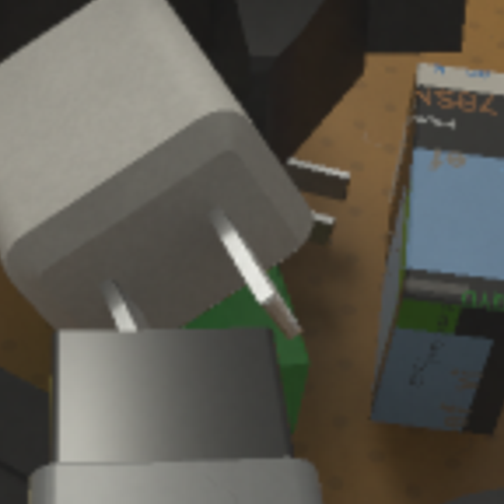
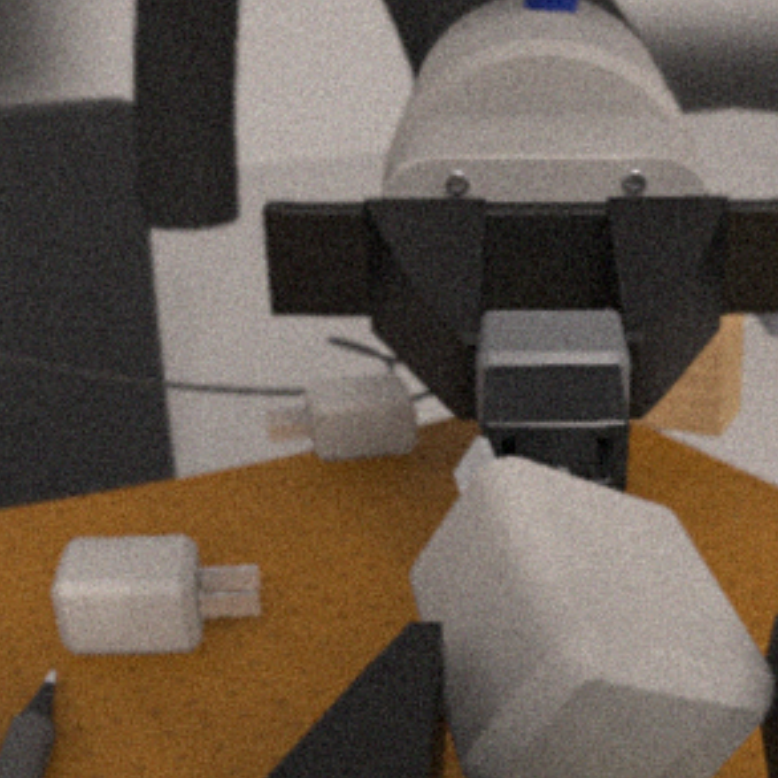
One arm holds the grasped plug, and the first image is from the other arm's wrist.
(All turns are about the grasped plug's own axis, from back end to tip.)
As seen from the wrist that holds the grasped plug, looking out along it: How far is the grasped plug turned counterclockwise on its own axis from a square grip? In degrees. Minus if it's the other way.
-32
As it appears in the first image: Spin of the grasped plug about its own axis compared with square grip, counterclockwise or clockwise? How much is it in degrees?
32 deg counterclockwise
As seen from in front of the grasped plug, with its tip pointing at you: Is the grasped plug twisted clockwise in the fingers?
No
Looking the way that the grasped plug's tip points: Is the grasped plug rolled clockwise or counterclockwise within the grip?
Clockwise
